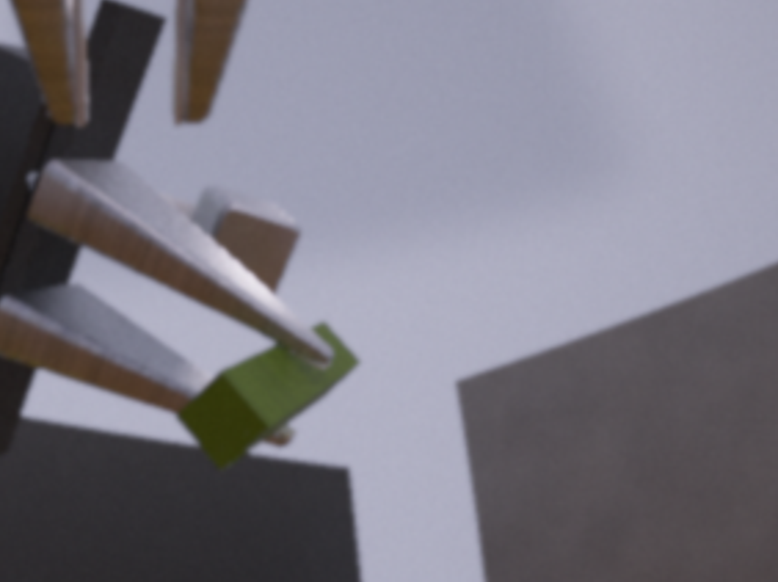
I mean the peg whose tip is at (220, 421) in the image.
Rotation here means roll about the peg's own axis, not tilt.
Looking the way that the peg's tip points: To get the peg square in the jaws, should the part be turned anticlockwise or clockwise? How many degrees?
clockwise, 20°
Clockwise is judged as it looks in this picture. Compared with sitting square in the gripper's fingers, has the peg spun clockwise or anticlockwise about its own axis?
clockwise
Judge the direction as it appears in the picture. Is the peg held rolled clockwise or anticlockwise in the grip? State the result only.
clockwise
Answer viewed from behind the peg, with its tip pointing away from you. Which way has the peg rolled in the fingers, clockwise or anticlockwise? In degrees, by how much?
anticlockwise, 20°
